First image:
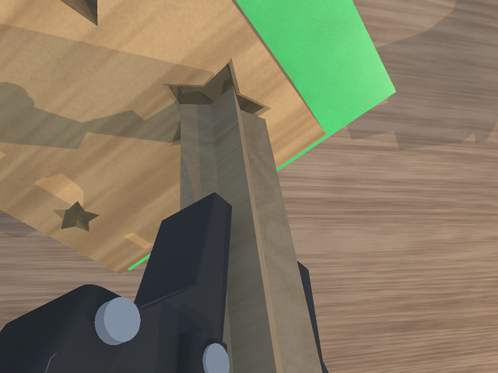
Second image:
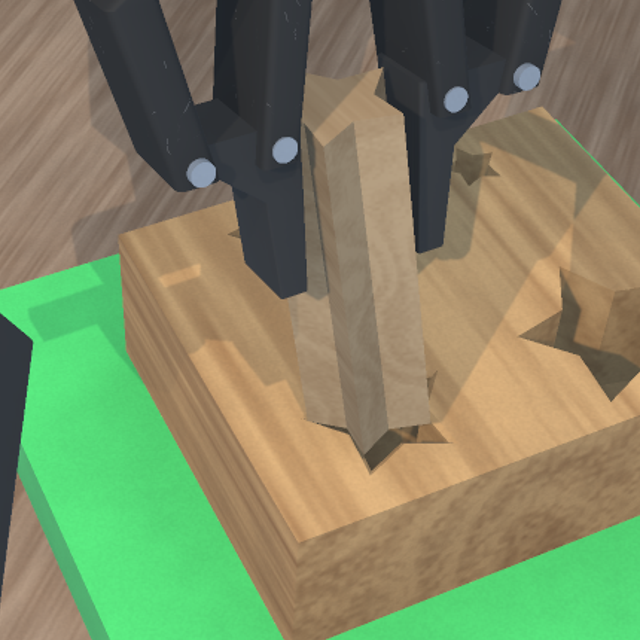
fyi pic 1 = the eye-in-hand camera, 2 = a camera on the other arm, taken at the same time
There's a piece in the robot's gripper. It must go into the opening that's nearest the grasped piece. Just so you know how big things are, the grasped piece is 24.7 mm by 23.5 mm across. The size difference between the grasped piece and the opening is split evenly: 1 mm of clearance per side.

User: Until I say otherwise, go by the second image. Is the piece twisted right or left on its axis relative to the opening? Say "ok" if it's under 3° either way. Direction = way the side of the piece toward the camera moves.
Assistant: ok
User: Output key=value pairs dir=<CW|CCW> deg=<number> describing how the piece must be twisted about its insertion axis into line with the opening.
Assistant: dir=CW deg=2
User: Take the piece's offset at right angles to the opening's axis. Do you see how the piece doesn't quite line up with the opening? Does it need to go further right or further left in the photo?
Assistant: It needs to go further right.
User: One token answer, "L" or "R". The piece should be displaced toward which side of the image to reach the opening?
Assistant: R
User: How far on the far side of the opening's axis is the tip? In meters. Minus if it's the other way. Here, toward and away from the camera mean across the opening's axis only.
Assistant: -0.0014
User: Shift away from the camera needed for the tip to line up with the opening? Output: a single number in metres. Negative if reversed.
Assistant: 0.0014
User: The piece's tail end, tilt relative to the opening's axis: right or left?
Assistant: left
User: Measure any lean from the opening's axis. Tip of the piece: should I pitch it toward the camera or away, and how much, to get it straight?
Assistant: Away, 4°
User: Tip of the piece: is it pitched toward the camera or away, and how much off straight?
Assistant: Toward, 4°
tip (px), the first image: (220, 122)
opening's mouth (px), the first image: (214, 112)
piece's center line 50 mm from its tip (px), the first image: (237, 280)
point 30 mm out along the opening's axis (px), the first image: (228, 175)
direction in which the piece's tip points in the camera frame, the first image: [-0.12, -0.75, 0.66]
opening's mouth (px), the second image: (381, 411)
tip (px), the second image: (370, 408)
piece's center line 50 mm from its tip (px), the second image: (346, 213)
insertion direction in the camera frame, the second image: [0.02, 0.69, 0.72]
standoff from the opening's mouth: 0.0021 m
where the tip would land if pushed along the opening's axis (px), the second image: (369, 414)
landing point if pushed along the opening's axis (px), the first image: (219, 119)
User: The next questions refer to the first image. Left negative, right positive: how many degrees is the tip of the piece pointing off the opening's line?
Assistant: 5°
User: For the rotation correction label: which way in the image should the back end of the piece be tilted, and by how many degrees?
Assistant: Right, 5°
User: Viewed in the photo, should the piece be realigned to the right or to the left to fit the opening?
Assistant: Left
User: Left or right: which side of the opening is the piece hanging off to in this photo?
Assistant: right
